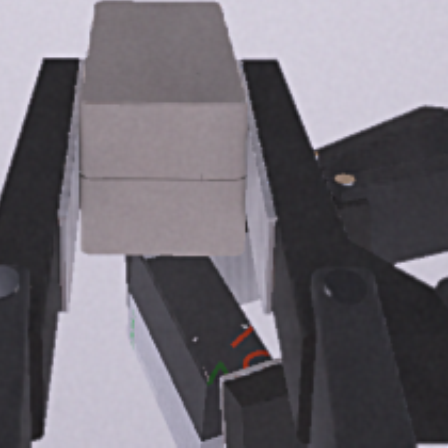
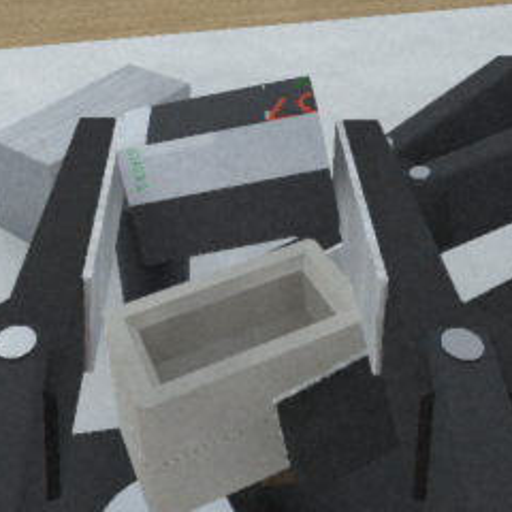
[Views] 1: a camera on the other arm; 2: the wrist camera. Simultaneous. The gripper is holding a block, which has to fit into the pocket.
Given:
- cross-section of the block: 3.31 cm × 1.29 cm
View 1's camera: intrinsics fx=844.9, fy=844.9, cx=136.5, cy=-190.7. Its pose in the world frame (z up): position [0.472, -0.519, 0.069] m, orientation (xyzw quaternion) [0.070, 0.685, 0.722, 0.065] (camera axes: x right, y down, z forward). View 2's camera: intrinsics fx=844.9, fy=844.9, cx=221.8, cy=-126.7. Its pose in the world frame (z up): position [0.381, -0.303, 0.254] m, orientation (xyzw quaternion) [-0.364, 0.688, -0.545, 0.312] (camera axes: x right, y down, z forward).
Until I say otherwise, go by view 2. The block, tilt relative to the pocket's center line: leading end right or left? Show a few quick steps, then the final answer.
Leading end at (242, 225)
20 mm back along its center line: (218, 120)
If it were straight, that would be at (231, 119)
The difference has a component of 13.4 px left
At about 5.99 px/mm, that's 13.4 / 5.99 = 2.2 mm
Its back end leans asin(2.2 / 20) = 6° that way, so its leading end points right
So: right
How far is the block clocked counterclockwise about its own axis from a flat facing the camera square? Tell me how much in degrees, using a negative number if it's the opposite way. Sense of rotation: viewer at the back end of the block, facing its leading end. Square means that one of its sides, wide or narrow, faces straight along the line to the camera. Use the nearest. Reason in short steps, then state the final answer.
Across its leading end, its midline runs from (151, 242) to (333, 207)
Square to the camera, that would run from (151, 248) to (332, 201)
So it's rolled about 6° clockwise
So: -6
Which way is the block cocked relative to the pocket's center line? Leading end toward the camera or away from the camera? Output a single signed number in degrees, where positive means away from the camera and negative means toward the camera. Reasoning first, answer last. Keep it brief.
If it were straight, the block would be seen about 55° from end-on
It's seen about 56° from end-on
Its back end leans 56 - 55 = 1° away from the camera, so its leading end points toward the camera
So: -1
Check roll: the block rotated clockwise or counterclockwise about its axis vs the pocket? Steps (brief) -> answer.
Across its leading end, its midline runs from (151, 242) to (333, 207)
Matched to the pocket, that would run from (155, 263) to (323, 189)
So it's rolled about 22° clockwise
So: clockwise
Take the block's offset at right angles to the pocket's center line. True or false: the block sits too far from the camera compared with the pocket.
False
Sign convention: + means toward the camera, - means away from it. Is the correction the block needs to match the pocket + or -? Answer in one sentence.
The correction is -.
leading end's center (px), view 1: (199, 296)
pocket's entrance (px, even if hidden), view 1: (159, 174)
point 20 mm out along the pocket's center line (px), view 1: (158, 279)
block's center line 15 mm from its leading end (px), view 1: (193, 366)
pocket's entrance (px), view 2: (236, 313)
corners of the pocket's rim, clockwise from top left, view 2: (136, 321), (300, 260), (336, 305), (159, 375)
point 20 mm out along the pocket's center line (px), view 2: (225, 218)
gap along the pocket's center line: 23.1 mm
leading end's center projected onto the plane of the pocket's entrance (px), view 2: (253, 339)
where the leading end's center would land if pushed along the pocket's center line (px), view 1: (201, 175)
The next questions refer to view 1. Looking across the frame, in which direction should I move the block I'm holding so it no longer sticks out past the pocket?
To the left.
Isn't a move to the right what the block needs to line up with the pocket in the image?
No
